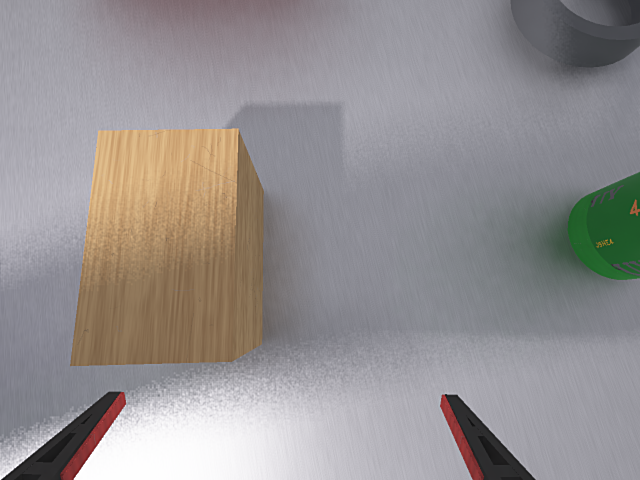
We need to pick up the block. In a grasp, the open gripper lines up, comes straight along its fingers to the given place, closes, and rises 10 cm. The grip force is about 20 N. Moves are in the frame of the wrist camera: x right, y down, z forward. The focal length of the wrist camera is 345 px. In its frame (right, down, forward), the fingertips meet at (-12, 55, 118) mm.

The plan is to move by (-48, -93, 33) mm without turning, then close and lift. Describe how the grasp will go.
It's held firmly, and lifts cleanly.

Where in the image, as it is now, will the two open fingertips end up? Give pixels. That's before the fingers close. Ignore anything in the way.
(59, 149) and (306, 153)

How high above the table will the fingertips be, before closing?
61 mm

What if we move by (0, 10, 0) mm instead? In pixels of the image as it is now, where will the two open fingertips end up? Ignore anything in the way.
(126, 426) and (440, 428)

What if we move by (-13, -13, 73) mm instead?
(175, 313) and (371, 316)

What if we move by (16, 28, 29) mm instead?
(201, 431) and (453, 433)
